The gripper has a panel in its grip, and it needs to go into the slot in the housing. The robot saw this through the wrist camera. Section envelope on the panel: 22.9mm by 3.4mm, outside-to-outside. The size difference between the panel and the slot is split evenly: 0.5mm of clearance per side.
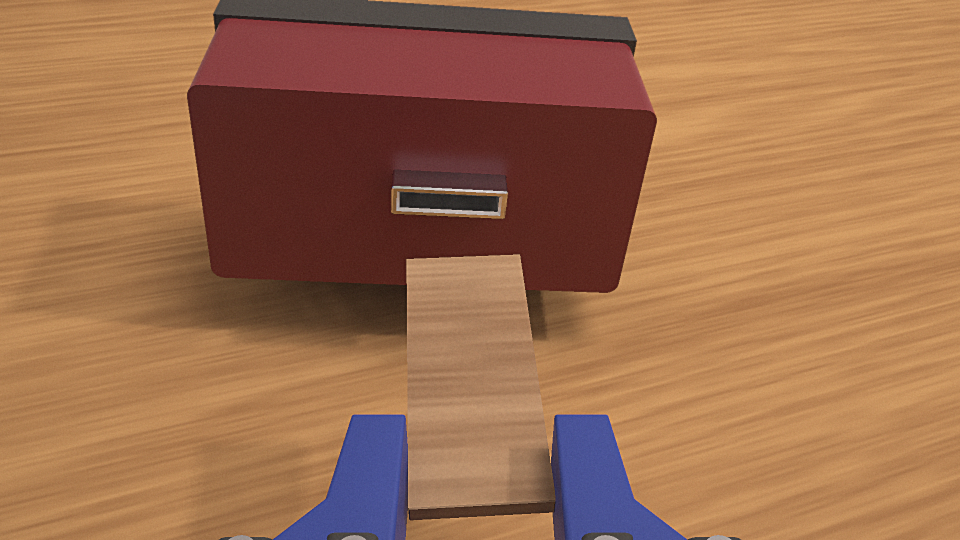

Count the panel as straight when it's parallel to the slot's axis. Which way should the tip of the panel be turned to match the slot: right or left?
Right

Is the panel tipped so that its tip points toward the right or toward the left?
Its tip points toward the left.

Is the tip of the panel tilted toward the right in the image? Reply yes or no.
no

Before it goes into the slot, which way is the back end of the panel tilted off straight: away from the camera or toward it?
The back end is tilted 4° away from the camera.

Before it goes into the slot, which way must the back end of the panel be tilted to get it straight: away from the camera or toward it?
The back end must be tilted 4° toward the camera.

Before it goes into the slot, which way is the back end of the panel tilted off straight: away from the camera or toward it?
The back end is tilted 4° away from the camera.

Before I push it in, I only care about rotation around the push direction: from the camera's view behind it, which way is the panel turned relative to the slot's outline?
Counterclockwise

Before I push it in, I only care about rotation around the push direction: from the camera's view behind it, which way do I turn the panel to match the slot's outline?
Clockwise

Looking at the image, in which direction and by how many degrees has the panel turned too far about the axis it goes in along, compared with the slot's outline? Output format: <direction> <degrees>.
counterclockwise 5

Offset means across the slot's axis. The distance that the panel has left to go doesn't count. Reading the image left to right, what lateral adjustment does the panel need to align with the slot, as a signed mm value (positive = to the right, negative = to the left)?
-2.8 mm

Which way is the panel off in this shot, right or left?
It's off to the right.

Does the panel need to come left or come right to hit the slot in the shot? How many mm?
Left, 2.8 mm

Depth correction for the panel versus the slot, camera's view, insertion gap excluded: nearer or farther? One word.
farther

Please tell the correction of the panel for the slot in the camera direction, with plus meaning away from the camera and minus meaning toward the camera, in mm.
+9.4 mm
